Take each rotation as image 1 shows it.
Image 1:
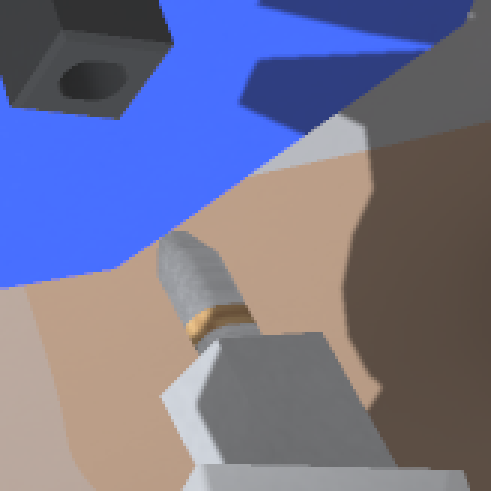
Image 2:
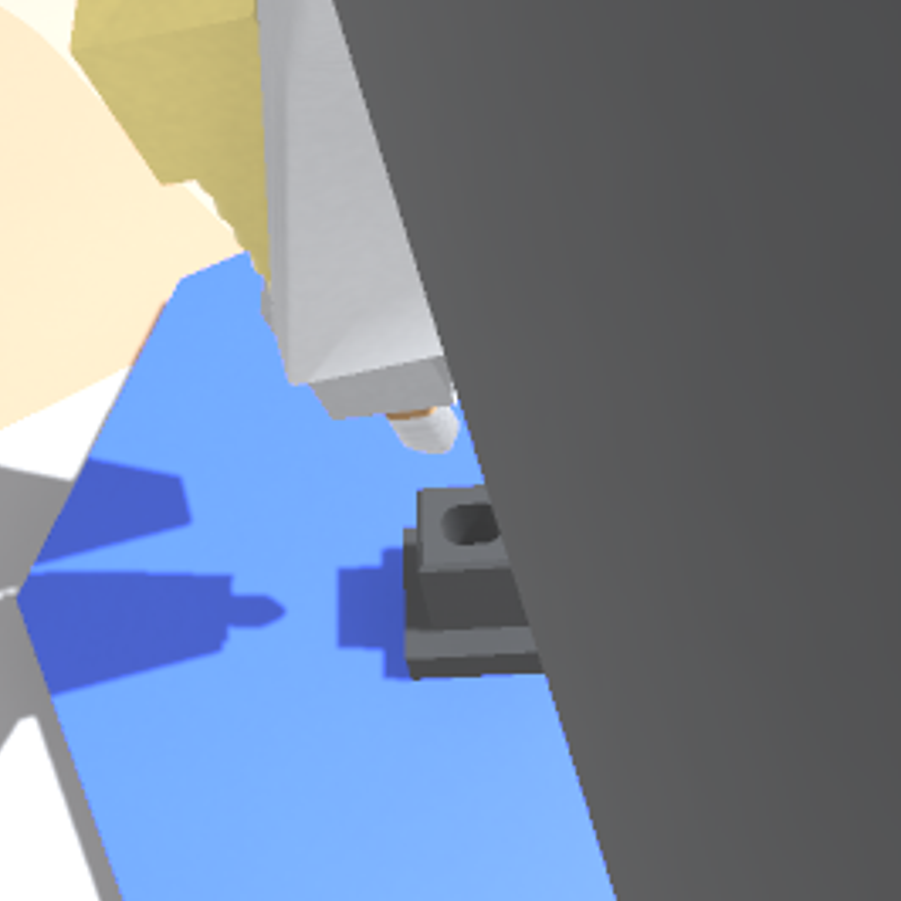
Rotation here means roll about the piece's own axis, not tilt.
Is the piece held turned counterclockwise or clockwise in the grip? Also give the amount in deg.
clockwise, 16°
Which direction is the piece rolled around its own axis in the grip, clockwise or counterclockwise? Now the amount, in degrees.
clockwise, 16°
